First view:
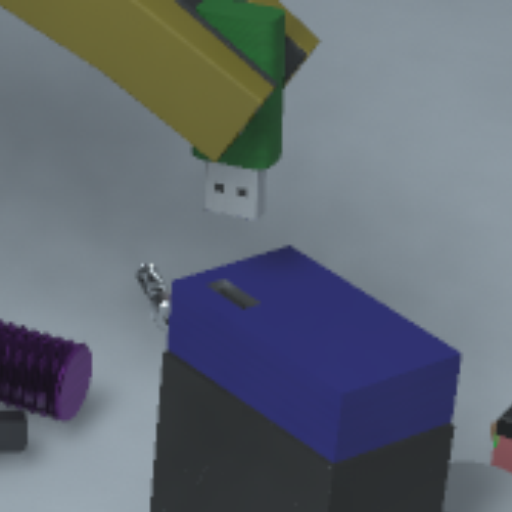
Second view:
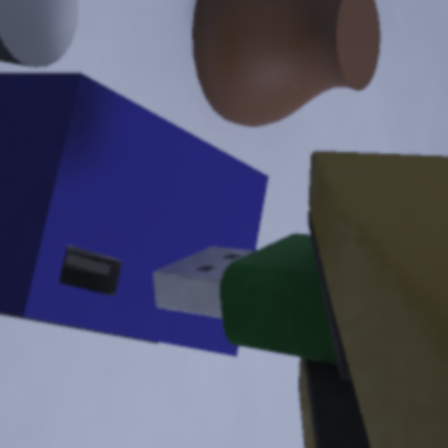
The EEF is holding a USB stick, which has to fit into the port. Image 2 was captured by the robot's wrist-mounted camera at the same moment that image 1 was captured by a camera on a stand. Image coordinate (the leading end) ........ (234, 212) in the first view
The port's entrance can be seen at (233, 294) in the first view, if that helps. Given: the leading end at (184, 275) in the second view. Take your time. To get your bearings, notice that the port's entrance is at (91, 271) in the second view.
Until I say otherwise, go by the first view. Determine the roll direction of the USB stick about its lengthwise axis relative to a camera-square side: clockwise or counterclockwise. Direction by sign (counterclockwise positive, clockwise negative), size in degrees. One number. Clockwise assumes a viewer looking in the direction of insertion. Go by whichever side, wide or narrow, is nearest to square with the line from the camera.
-24

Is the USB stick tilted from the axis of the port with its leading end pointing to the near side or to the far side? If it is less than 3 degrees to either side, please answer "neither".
Near side

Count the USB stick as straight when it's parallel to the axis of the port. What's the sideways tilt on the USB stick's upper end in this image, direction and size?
Left, 3°

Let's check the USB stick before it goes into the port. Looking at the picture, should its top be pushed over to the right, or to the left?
Right

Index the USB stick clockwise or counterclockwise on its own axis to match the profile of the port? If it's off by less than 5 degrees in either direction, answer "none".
Clockwise

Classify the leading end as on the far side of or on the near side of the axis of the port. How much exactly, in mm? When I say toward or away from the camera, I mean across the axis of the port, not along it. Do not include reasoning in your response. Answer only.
3 mm to the far side

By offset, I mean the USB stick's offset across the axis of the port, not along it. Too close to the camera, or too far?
Too far.
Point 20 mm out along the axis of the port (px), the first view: (241, 208)
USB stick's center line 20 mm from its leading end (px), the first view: (237, 120)
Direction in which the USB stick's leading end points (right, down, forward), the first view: [-0.01, 0.85, 0.53]
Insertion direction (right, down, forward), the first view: [-0.07, 0.80, 0.59]
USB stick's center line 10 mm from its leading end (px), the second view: (249, 284)
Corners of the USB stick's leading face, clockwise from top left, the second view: (151, 271), (211, 245), (214, 279), (155, 307)
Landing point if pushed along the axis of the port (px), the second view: (78, 259)
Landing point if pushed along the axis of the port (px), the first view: (227, 286)
